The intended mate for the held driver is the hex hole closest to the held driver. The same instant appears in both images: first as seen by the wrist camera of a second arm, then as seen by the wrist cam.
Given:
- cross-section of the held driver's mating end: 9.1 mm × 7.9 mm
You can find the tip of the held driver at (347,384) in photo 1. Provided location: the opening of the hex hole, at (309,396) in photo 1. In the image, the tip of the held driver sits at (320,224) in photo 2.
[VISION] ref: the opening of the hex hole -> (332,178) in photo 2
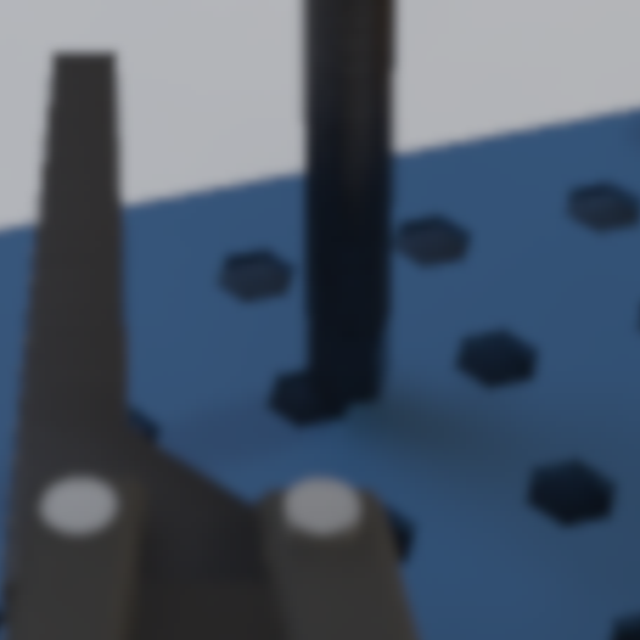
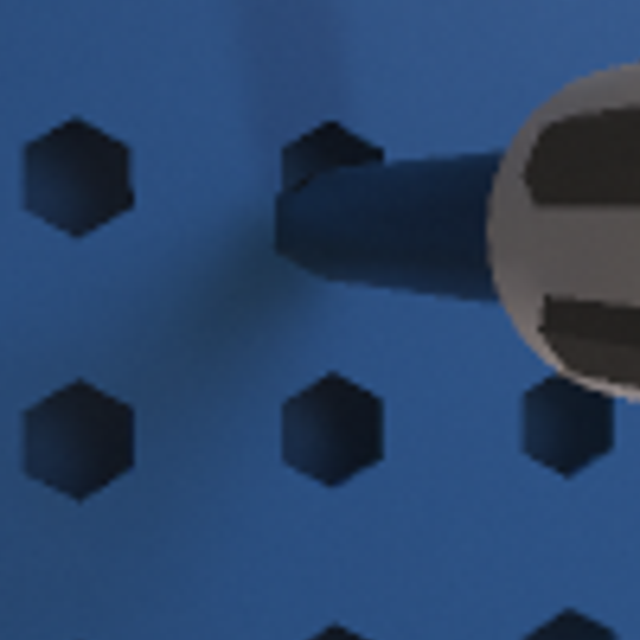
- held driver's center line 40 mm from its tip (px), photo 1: (348,70)
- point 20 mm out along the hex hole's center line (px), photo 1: (310,255)
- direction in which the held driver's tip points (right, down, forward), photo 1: [0.07, 0.79, 0.60]
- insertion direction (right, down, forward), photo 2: [-0.33, -0.01, 0.95]
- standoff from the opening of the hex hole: 2.0 mm
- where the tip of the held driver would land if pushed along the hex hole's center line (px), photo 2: (316,224)
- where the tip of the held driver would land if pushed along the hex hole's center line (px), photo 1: (347,398)
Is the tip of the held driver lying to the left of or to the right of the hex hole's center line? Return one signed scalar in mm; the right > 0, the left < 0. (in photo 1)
+4.1
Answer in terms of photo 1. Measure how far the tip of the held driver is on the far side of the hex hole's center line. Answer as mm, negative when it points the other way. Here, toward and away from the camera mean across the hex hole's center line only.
-0.1
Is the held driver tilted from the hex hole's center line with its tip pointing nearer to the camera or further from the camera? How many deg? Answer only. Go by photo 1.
nearer, 2 degrees
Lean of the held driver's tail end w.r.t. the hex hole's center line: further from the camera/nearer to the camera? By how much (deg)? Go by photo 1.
further, 2 degrees
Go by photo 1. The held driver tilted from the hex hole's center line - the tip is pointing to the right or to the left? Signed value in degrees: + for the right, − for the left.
+1
